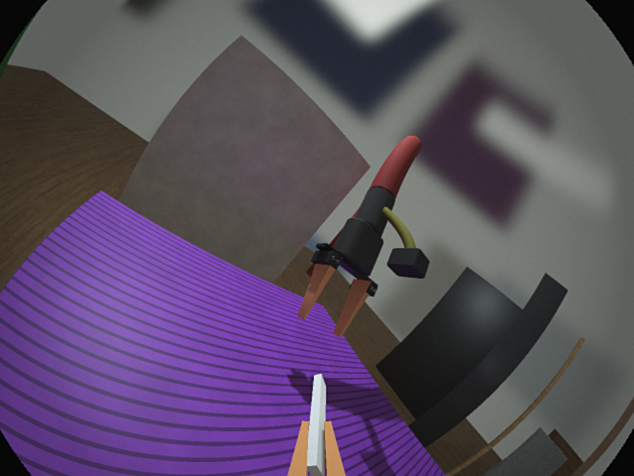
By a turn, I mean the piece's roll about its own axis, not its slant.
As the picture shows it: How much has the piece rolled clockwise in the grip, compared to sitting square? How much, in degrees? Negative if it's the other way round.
-17
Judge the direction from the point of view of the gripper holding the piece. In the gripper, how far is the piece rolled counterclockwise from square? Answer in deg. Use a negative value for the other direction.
17
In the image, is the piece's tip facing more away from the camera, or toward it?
Away
